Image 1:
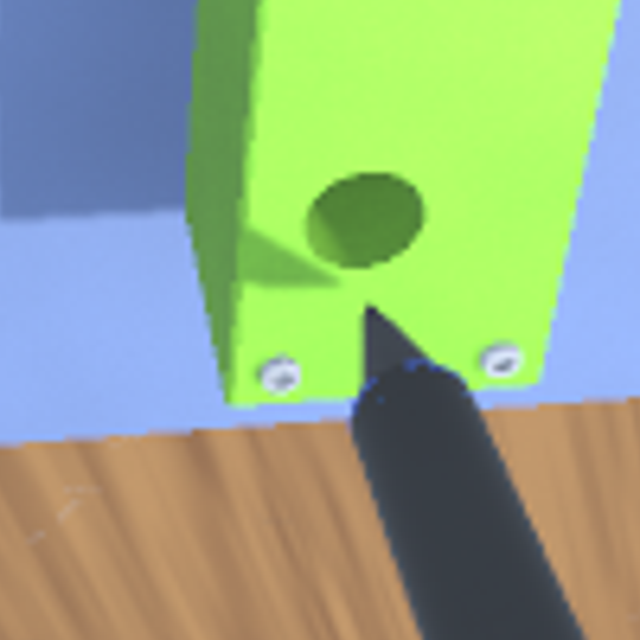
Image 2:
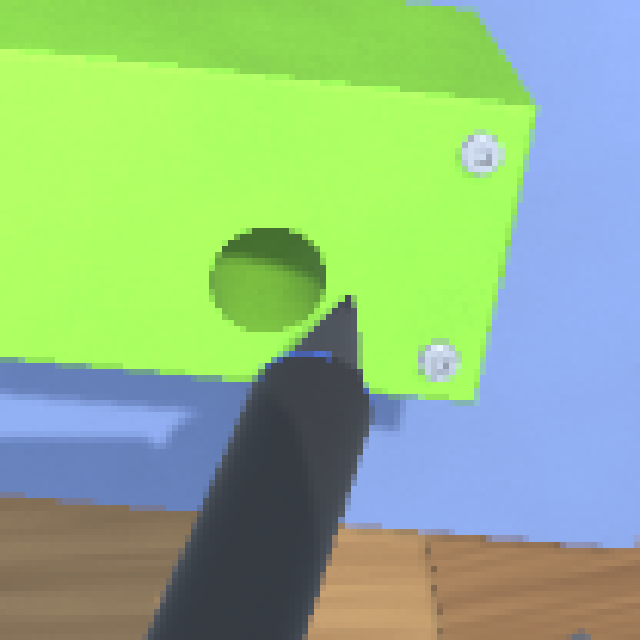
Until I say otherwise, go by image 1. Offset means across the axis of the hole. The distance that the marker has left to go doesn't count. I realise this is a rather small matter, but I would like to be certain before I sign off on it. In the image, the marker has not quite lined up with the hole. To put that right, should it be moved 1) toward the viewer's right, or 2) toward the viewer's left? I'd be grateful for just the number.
1
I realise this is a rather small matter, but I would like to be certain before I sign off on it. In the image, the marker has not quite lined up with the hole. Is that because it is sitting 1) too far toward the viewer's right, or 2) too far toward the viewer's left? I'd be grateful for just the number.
2
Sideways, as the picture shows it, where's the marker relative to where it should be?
Too far left
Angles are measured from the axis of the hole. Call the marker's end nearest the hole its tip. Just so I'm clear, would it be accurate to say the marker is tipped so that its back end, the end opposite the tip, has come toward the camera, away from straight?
Yes
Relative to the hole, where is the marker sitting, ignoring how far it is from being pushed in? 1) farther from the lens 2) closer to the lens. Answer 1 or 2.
1
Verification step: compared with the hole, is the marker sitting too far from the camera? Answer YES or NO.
YES
